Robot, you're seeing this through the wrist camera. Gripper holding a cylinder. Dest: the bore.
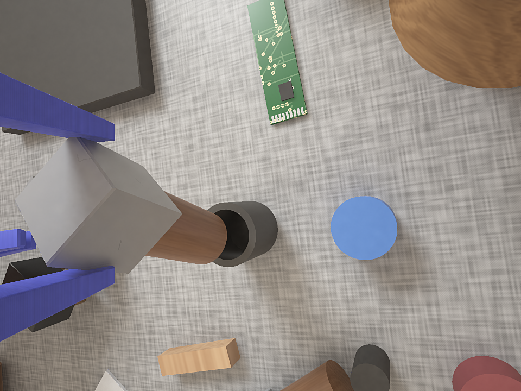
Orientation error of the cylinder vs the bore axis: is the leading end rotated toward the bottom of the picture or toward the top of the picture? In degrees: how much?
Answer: down, 15°
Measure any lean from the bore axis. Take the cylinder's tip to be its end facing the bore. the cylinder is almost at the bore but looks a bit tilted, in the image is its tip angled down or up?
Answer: its tip is angled down.
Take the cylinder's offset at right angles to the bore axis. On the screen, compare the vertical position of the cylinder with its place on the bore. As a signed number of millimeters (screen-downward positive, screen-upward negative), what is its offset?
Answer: -1 mm
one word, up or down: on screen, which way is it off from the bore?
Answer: up
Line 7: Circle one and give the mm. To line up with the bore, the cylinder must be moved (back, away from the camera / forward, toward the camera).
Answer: Forward, toward the camera, 4 mm
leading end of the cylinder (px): x=203, y=237
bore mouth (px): x=226, y=234
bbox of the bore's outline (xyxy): [204, 209, 249, 259]
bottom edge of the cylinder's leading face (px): x=205, y=264
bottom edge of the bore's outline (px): x=231, y=259
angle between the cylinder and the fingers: 16°
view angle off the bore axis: 29°
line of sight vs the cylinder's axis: 33°
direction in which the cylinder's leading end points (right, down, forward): [0.37, 0.27, 0.89]
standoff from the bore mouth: 12 mm
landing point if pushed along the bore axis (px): x=218, y=234
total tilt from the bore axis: 16°
